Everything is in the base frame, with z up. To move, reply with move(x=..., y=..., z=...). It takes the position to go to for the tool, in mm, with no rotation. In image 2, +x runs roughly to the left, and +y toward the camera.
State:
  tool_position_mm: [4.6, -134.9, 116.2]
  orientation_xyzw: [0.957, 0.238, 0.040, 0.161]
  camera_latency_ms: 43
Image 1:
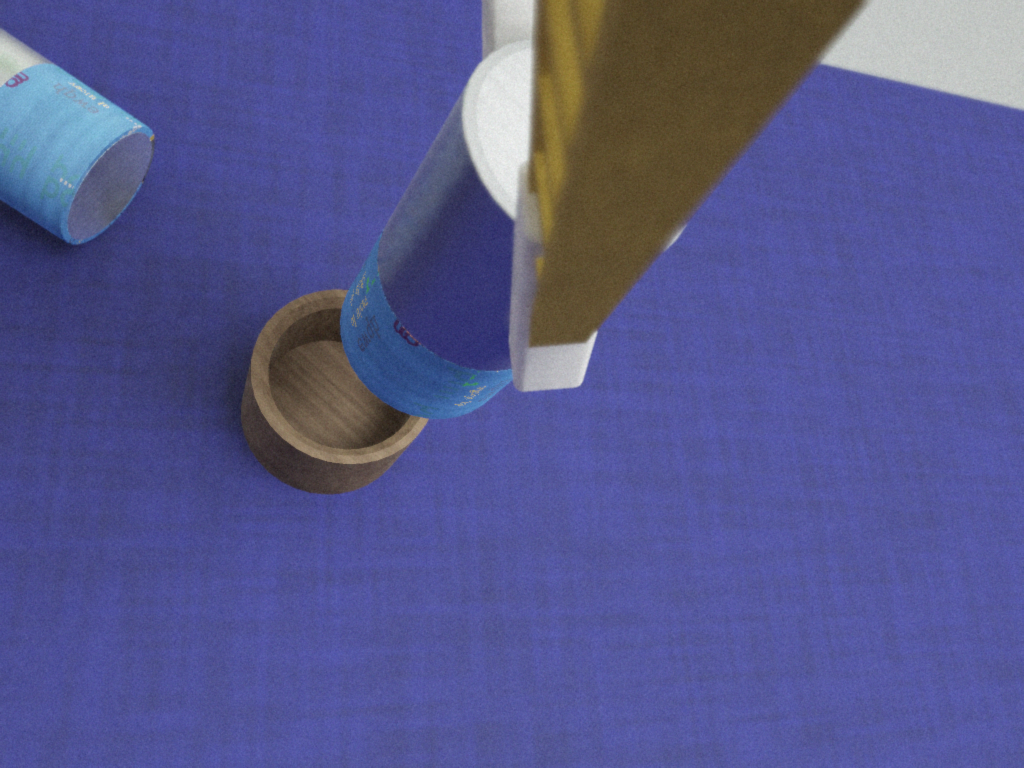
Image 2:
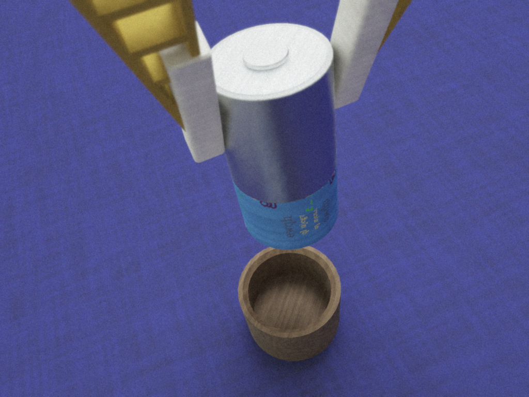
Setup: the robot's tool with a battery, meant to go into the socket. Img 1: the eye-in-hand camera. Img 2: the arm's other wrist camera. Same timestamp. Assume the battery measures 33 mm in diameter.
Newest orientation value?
[0.957, 0.238, 0.040, 0.161]

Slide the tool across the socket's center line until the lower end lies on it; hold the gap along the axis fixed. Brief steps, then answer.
Now at [4.6, -134.9, 116.2]
Move by [2.9, 9.8, 0.0]
x: 4.6 + 2.9 = 7.5
y: -134.9 + 9.8 = -125.1
z: 116.2 + 0.0 = 116.2
Answer: move(x=7.5, y=-125.1, z=116.2)
